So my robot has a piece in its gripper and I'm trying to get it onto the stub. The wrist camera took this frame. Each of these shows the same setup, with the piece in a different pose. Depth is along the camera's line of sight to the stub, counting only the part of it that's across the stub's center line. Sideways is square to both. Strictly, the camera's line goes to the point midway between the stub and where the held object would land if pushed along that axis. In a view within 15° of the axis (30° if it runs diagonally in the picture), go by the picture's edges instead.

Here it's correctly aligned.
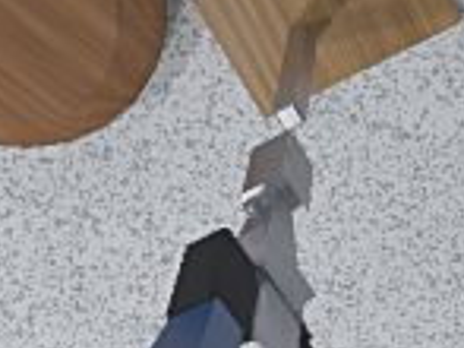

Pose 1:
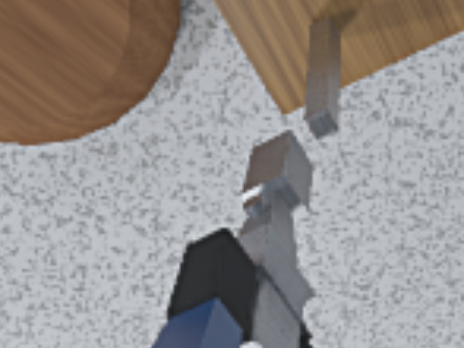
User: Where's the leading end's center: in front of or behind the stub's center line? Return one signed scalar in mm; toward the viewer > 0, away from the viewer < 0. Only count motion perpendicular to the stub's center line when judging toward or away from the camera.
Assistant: -5.9
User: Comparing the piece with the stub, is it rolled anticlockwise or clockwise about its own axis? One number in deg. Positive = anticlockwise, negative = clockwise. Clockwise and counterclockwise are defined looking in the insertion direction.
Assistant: 1
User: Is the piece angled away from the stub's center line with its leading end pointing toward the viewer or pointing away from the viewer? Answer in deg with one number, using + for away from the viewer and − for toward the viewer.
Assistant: 2
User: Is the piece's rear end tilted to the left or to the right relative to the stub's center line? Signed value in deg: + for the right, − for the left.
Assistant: -1
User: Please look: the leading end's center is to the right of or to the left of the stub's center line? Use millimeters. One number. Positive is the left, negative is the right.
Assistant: 8.7

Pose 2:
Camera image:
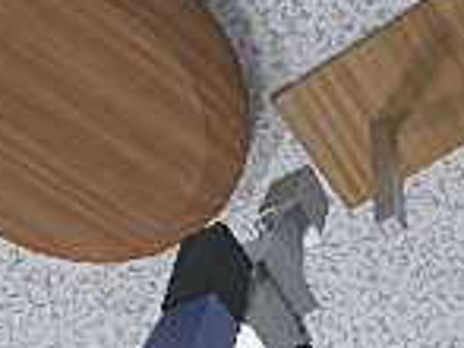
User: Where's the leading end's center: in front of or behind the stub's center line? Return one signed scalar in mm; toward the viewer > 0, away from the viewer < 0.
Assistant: 12.3
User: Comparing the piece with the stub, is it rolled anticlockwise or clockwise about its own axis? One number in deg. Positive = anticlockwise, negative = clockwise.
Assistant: -5
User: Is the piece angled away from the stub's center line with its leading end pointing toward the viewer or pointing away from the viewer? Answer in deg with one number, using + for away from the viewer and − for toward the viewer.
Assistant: 7
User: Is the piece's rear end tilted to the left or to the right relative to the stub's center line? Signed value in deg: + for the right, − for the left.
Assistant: -5
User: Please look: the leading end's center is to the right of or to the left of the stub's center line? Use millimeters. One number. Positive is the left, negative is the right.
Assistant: 22.6

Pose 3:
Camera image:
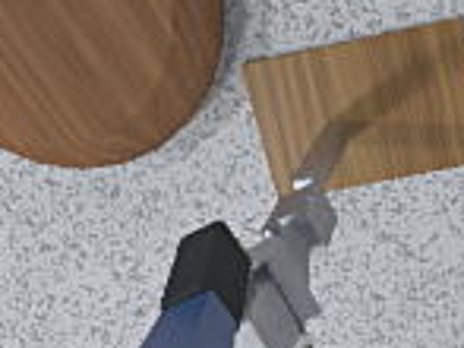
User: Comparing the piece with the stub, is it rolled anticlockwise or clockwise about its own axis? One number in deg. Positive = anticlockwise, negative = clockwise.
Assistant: 14
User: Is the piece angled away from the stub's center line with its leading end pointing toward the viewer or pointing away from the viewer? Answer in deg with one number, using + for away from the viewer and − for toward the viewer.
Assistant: 1
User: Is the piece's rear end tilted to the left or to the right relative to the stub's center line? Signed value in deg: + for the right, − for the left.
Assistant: 1
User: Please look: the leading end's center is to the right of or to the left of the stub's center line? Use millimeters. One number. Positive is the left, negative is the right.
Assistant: -3.3

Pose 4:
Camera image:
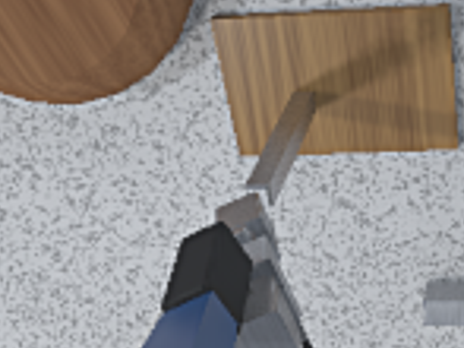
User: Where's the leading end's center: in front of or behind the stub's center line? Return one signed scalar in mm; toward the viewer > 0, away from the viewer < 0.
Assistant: 1.2
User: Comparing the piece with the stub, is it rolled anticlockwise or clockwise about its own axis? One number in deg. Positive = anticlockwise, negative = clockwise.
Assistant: 15
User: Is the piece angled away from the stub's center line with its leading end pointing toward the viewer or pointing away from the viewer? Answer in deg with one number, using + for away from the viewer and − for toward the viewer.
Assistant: 20
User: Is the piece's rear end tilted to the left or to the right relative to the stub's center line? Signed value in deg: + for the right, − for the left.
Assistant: 8
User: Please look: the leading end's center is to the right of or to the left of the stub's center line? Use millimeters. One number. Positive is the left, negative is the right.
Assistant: 0.6

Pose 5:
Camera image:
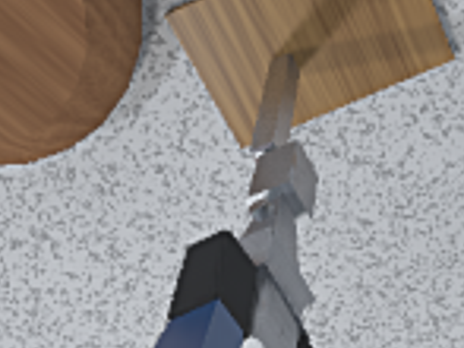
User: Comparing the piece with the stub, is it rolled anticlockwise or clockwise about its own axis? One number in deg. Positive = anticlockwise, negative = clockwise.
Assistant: 0
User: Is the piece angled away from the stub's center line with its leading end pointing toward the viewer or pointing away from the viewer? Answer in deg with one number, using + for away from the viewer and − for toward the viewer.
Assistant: 2
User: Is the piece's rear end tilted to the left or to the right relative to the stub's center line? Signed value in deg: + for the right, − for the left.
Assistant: -2
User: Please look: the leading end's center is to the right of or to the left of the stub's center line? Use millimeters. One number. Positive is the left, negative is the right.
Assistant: -5.3

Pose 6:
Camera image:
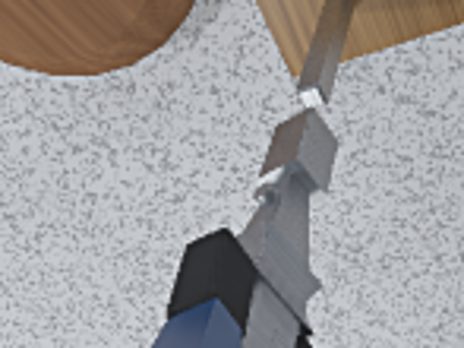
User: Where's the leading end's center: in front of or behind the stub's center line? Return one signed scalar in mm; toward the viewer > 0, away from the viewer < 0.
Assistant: 4.7
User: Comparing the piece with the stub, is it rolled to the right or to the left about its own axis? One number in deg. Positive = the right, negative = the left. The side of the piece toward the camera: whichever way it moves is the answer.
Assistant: -11
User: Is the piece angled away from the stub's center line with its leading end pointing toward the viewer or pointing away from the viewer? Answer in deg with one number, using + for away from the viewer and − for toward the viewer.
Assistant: 0
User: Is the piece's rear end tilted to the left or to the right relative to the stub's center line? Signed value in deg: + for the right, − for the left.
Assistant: 0
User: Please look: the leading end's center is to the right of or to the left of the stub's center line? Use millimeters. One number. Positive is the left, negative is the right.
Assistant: -1.4

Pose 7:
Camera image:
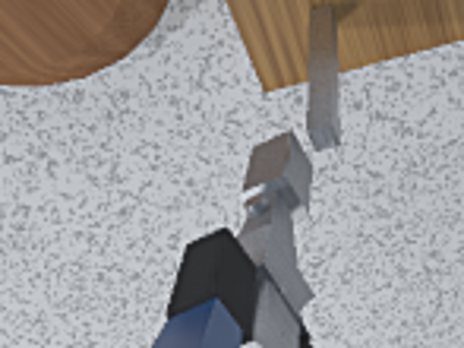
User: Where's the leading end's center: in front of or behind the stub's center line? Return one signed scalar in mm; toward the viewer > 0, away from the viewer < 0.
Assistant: -3.7
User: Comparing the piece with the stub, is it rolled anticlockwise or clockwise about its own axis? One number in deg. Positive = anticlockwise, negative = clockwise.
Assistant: 9
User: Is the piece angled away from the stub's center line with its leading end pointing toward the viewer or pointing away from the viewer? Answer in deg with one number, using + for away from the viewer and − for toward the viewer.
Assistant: 9
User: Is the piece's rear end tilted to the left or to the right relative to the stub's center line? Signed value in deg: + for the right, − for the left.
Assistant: -3
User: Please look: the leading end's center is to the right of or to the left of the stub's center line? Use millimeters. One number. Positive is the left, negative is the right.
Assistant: 9.6
